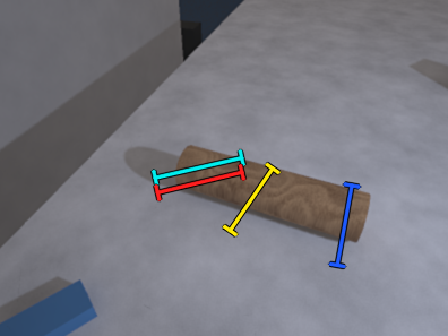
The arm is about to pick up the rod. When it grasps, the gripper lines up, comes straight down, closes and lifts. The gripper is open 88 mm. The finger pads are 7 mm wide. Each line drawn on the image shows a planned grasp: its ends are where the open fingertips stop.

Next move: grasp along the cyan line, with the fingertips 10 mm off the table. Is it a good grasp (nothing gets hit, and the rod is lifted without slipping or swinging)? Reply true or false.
false
